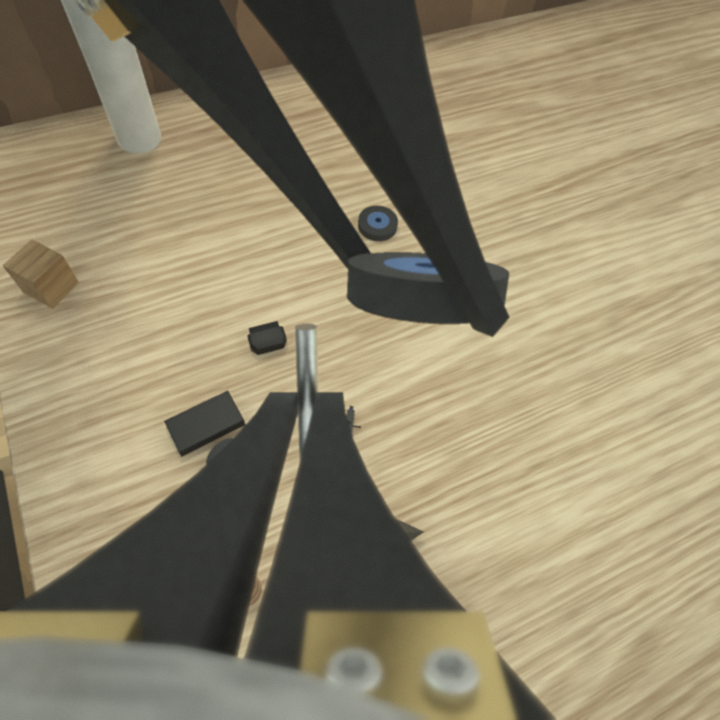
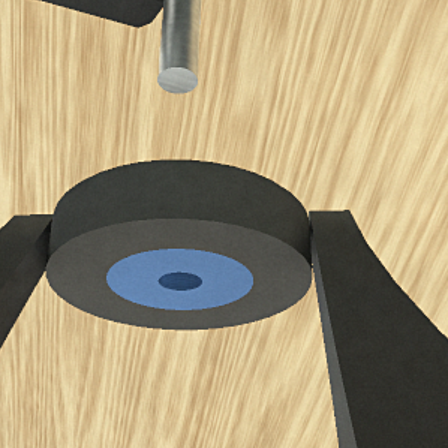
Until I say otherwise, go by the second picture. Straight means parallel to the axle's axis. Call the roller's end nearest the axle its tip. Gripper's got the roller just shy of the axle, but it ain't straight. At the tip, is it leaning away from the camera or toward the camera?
Toward

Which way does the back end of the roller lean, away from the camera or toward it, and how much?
Away from the camera, 3 degrees.

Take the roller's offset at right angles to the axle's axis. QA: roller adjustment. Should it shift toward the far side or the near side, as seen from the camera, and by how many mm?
Near side, 34.9 mm

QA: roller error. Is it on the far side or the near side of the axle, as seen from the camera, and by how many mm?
Far side, 34.9 mm

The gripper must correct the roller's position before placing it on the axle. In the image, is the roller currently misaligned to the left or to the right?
To the right

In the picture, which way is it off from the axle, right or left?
right

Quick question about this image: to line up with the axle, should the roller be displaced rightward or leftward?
It should be displaced leftward.
